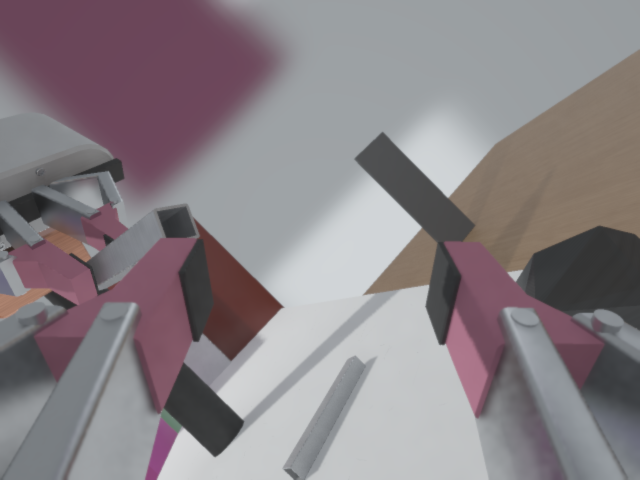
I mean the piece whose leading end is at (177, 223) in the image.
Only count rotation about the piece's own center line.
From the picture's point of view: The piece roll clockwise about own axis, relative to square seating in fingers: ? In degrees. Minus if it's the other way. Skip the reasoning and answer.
18

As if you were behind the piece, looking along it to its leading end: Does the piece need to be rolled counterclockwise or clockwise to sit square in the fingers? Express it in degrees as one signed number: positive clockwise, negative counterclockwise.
18

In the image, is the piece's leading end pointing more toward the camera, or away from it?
Toward

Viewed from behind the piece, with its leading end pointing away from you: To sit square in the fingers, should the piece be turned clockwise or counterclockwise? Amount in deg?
Clockwise, 18°

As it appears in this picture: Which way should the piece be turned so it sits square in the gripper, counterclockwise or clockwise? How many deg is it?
Counterclockwise, 18°
